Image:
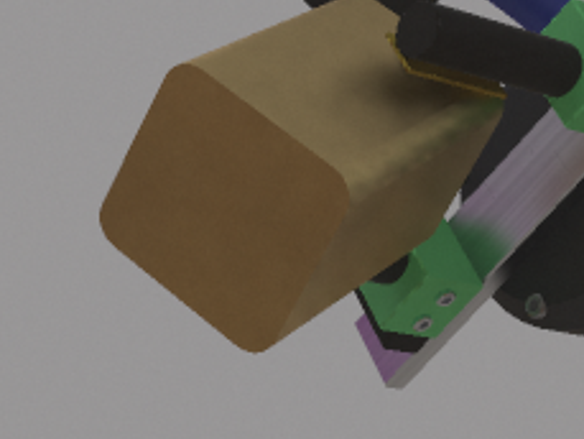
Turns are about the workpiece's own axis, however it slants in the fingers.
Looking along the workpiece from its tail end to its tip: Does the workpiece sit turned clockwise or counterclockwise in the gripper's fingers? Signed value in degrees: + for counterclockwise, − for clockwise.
-10
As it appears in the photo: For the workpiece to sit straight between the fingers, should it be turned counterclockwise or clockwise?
clockwise
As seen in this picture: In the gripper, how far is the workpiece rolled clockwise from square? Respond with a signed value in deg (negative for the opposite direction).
-10
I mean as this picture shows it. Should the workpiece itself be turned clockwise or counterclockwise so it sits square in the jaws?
clockwise
